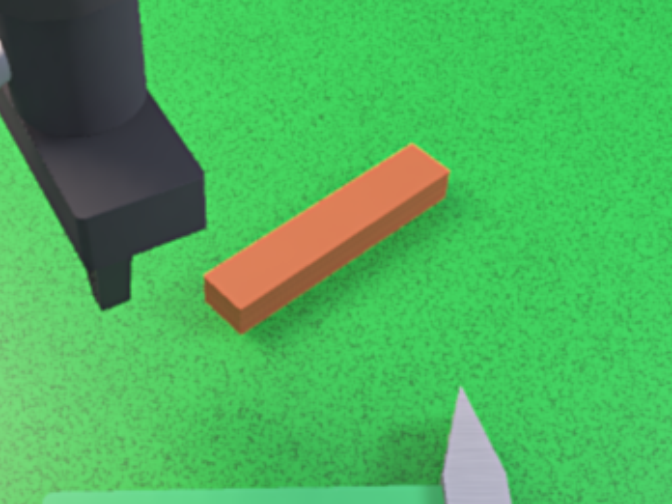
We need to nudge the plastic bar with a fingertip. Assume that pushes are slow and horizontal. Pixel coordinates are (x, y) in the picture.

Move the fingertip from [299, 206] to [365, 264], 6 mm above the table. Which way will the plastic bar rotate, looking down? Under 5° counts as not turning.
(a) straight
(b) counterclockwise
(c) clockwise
c
